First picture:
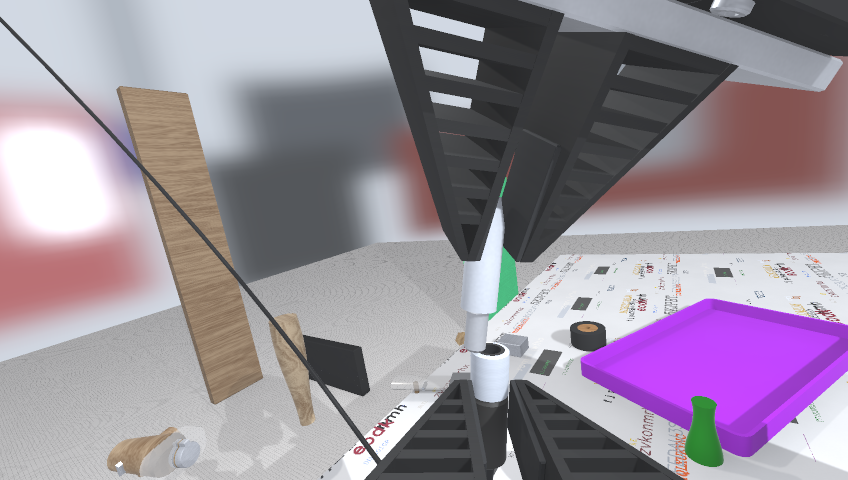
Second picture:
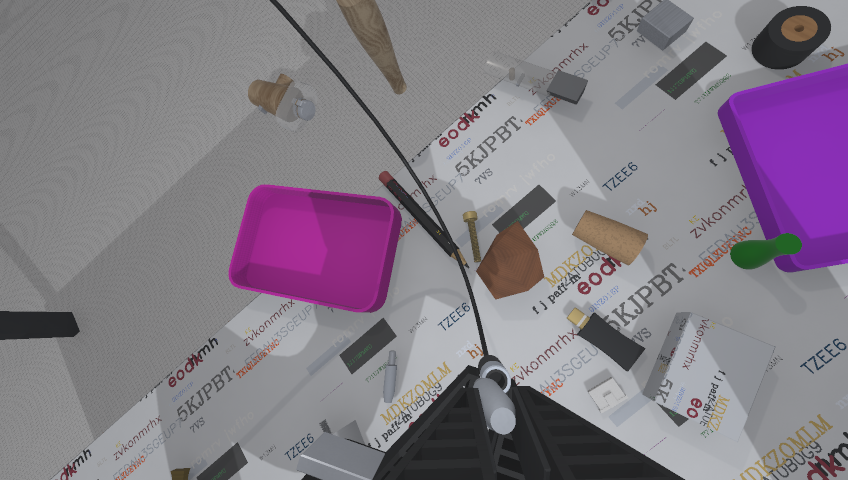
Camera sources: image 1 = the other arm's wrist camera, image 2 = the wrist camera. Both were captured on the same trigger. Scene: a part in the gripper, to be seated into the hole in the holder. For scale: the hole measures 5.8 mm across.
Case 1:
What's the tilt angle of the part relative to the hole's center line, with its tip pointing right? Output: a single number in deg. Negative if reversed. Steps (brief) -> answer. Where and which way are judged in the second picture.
Tip at [481, 385]
30 mm back along its center line: [496, 410]
If it were straight, that would be at [487, 409]
The difference has a component of 9.4 px right
At about 3.96 px/mm, that's 9.4 / 3.96 = 2.4 mm
Its rear end leans asin(2.4 / 30) = 5° that way, so its tip points left
Answer: -5
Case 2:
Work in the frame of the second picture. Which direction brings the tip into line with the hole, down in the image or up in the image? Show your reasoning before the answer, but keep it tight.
Tip at [481, 385], hole at [496, 380]
Gap along the axis ≈ 1.2 mm
Pushed straight in, it lands at [481, 384]
Its miss has a component of 4.4 px down in the image
Scale that way ≈ 3.06 px/mm
Offset = 4.4 / 3.06 = 1.4 mm
Answer: up
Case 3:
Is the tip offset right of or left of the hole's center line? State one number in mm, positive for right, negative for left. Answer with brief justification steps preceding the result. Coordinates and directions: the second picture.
Tip at [481, 385], hole at [496, 380]
Gap along the axis ≈ 1.2 mm
Pushed straight in, it lands at [481, 384]
Its miss has a component of 15.0 px left
Scale that way ≈ 2.94 px/mm
Offset = 15.0 / 2.94 = 5.1 mm
Answer: -5.1
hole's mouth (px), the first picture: [490, 349]
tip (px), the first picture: [474, 349]
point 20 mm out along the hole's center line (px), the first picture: [491, 274]
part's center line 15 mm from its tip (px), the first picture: [479, 292]
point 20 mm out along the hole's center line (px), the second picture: [502, 394]
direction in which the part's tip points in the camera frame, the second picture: [0.01, 0.17, 0.99]
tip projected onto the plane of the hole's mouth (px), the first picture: [474, 354]
